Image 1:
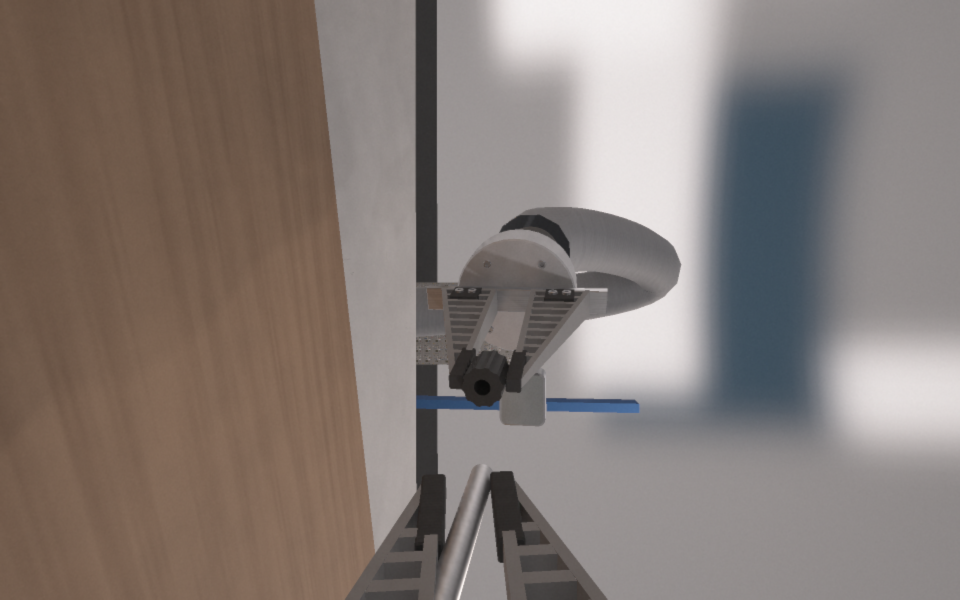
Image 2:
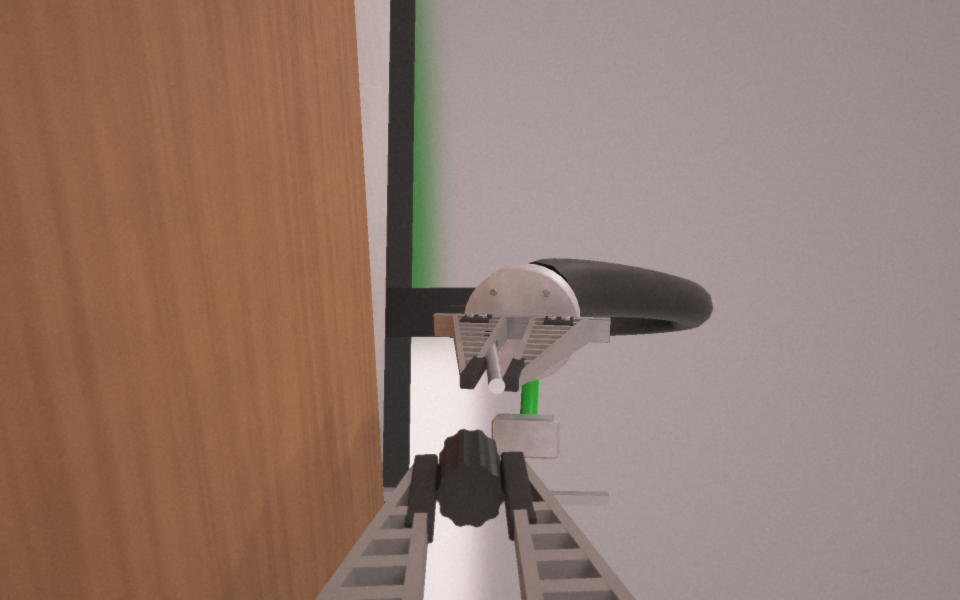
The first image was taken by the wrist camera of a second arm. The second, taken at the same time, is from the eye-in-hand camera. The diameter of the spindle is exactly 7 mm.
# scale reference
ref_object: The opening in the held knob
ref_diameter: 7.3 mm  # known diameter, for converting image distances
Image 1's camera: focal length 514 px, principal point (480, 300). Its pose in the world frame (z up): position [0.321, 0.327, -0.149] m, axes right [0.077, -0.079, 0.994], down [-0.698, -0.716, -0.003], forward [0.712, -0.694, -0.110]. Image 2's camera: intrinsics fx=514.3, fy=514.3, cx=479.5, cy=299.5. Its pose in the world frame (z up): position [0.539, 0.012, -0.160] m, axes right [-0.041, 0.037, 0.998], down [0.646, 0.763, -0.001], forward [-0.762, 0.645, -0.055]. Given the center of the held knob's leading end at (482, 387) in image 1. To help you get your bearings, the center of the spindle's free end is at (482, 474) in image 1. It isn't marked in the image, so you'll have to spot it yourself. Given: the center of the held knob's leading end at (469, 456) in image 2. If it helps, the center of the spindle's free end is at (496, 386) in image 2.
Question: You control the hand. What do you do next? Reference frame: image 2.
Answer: Move the held knob 12.3 mm to the right and 2.4 mm away from the viewer. Then push it straight on.
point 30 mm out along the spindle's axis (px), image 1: (498, 426)
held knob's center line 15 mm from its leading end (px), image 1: (488, 374)
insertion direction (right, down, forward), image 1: [-0.19, 0.25, -0.95]
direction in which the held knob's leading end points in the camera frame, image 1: [-0.19, 0.25, -0.95]
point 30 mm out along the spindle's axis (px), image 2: (501, 414)
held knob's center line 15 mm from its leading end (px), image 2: (469, 482)
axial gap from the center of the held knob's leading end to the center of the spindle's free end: 65.1 mm
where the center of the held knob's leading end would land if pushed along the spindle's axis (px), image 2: (467, 384)
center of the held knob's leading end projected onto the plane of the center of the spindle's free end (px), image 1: (442, 474)
